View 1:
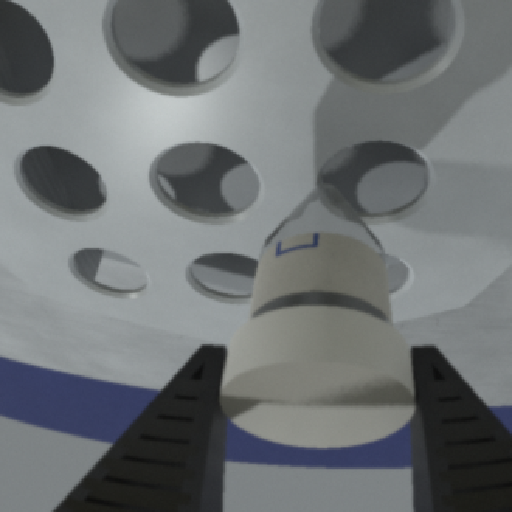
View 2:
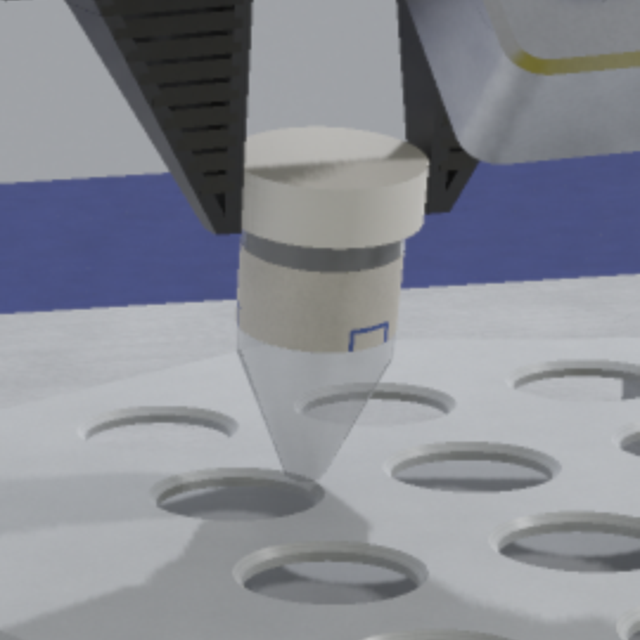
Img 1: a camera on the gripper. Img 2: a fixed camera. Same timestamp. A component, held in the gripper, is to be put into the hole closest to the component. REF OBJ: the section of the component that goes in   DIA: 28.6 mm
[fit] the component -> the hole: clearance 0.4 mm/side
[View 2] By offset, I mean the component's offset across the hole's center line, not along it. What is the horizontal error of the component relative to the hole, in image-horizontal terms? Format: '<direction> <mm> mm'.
right 12.5 mm
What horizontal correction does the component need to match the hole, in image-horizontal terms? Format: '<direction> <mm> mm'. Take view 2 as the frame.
left 12.5 mm
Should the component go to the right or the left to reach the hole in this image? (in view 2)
The left
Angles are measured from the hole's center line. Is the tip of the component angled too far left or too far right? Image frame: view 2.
Too far left
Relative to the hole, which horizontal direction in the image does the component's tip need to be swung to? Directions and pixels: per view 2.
Right
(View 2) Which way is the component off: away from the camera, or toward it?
away
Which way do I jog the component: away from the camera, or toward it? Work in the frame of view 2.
toward
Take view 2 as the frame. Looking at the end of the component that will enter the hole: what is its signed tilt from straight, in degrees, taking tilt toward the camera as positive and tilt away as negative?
-8°
